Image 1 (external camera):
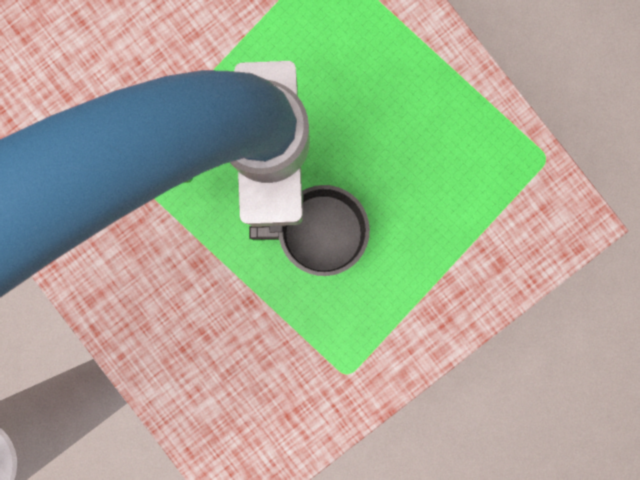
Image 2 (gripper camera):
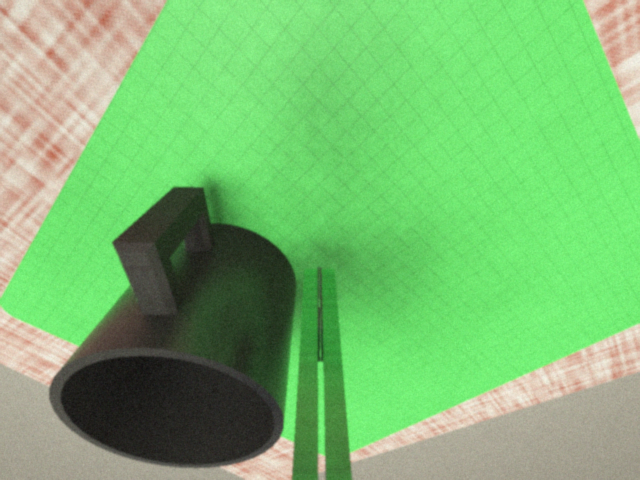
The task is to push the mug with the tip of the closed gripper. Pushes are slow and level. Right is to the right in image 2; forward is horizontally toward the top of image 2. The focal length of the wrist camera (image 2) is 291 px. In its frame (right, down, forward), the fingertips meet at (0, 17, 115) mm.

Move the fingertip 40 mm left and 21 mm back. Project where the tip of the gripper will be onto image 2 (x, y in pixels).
(228, 321)

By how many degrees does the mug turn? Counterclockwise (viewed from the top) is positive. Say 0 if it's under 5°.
0

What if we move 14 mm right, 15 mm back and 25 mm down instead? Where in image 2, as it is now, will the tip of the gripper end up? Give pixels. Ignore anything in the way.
(347, 274)

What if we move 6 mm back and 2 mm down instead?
(319, 291)
